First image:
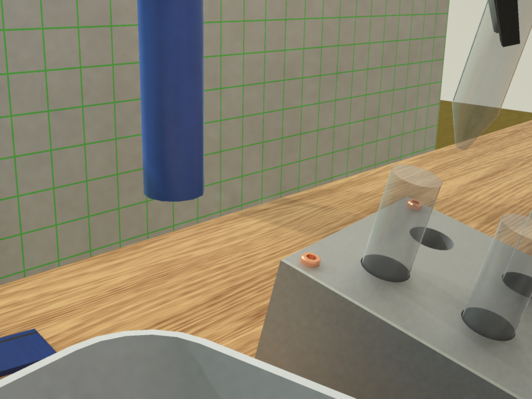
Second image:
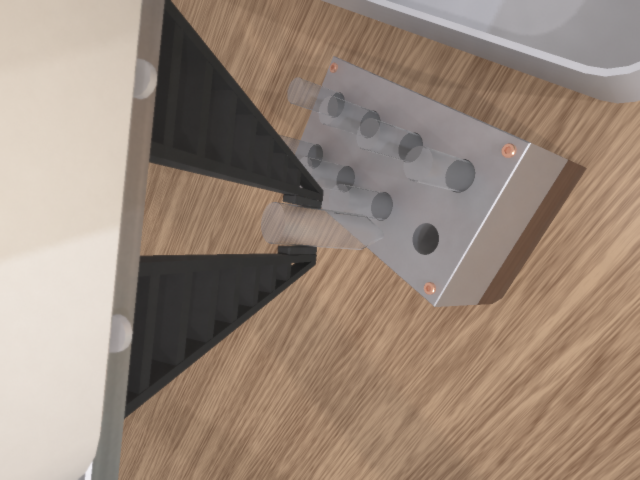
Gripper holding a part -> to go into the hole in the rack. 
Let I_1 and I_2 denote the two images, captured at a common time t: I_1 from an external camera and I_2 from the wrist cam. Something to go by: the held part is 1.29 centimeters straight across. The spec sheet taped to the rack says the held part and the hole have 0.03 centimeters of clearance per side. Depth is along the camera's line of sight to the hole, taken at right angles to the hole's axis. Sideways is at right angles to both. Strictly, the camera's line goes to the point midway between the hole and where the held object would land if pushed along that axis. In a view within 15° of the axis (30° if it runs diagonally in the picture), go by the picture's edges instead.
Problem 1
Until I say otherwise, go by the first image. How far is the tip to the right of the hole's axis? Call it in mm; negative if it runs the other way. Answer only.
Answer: -1

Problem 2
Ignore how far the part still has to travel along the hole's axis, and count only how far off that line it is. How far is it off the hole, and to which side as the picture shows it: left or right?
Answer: 1 mm to the left
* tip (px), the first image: [460, 147]
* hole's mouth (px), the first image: [431, 238]
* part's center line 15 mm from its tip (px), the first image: [479, 97]
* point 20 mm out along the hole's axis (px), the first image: [453, 178]
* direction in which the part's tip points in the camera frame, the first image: [-0.22, 0.88, 0.42]
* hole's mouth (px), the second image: [425, 238]
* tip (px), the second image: [380, 234]
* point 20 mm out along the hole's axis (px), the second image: [394, 235]
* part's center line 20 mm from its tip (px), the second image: [342, 230]
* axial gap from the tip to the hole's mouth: 29 mm
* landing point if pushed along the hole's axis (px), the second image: [427, 239]
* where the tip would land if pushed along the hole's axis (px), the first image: [428, 237]
